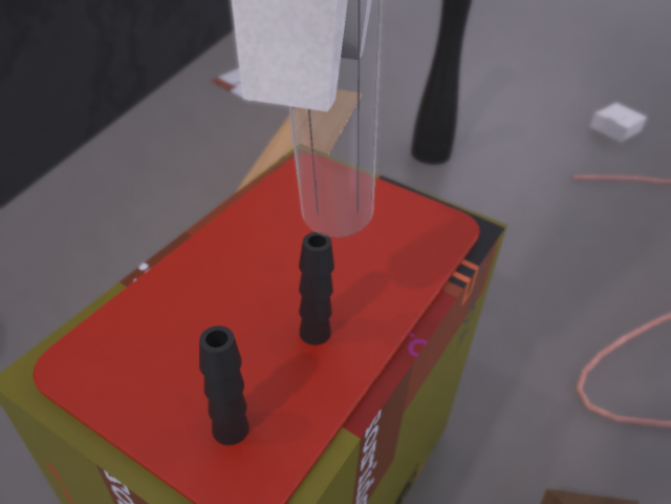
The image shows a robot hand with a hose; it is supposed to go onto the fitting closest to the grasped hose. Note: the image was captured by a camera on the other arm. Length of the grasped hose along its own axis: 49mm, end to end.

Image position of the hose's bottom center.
[337, 209]

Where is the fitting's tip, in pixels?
[317, 241]

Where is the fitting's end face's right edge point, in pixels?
[331, 241]

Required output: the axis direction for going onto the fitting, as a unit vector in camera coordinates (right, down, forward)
[-0.04, 0.73, 0.69]

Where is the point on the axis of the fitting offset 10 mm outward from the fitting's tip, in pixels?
[318, 200]

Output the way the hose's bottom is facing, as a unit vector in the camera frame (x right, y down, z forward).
[0.03, 0.55, 0.84]

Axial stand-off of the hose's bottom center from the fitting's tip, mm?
9.5 mm

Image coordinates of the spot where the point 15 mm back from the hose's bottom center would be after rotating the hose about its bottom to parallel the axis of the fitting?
[341, 138]

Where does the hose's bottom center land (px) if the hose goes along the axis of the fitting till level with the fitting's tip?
[335, 247]

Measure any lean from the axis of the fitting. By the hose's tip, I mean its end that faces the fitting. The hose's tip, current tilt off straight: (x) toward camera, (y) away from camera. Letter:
y

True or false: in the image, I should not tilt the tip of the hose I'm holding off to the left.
False

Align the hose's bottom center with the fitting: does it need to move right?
no

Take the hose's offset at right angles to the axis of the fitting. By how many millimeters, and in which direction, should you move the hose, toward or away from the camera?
1.6 mm away from the camera

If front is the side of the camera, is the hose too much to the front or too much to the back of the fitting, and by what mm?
Too much to the front, 1.6 mm.
